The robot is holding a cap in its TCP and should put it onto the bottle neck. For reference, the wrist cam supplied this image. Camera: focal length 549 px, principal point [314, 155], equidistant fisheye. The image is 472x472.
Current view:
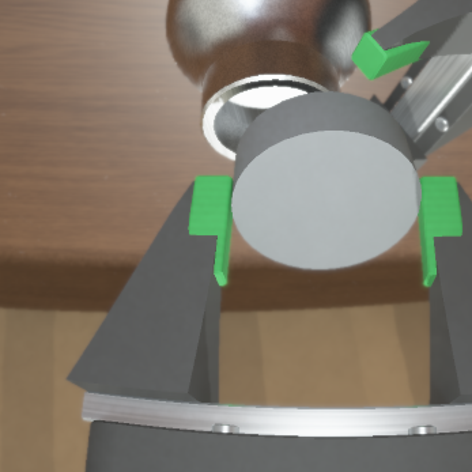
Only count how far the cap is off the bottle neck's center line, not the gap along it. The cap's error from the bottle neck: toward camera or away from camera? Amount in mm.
Away from camera, 1.4 mm.

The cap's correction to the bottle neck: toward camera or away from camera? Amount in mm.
Toward camera, 1.4 mm.

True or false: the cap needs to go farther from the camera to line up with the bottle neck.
False

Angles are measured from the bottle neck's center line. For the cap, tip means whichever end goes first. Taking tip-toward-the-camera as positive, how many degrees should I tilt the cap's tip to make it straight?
16 degrees

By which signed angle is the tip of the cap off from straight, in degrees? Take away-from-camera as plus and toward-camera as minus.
+16°

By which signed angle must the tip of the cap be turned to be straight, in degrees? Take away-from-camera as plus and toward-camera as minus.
-16°

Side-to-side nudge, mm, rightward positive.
-11.5 mm

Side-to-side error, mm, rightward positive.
11.5 mm

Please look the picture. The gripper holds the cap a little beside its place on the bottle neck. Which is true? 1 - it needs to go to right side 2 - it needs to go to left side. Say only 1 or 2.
2
